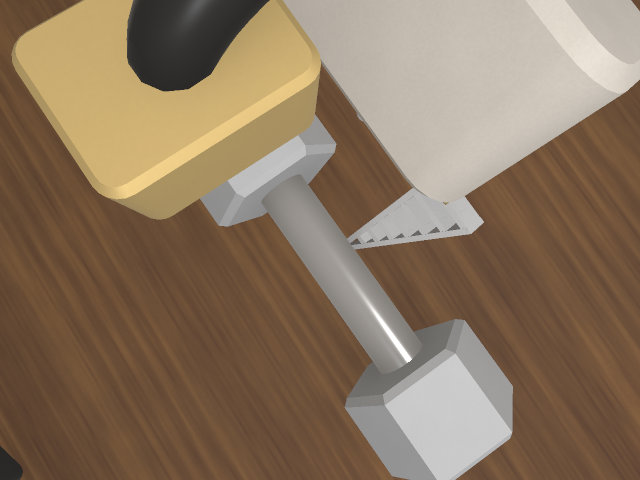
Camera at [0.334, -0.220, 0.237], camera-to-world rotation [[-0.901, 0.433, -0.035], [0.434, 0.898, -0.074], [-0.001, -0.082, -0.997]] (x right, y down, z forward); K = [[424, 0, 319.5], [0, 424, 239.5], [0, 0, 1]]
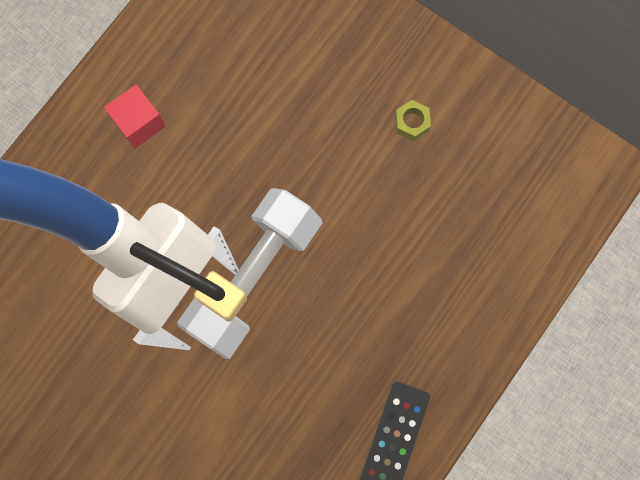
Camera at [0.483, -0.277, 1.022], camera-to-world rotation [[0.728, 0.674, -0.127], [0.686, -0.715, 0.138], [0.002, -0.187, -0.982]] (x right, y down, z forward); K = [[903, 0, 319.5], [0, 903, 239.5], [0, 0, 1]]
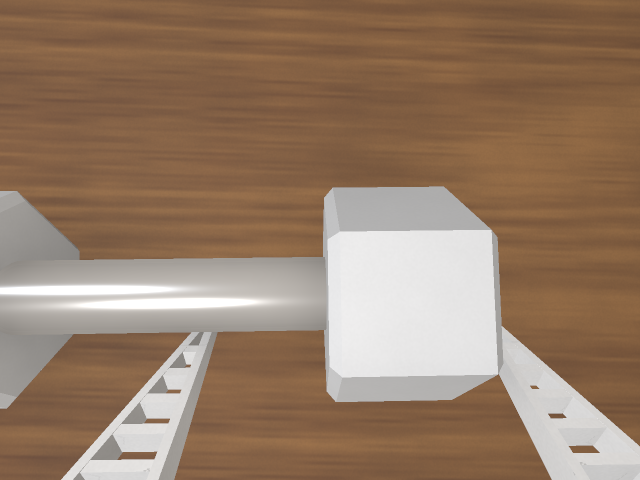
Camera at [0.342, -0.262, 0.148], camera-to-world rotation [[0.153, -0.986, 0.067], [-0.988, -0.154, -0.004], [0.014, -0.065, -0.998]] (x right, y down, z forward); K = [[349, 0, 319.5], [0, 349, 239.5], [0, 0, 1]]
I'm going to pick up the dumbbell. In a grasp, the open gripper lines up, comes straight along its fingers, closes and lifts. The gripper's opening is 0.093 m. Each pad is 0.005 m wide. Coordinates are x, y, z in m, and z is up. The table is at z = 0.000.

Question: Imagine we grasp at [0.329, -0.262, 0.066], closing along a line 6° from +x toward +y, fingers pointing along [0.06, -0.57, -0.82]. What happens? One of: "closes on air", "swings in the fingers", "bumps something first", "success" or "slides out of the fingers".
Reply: closes on air
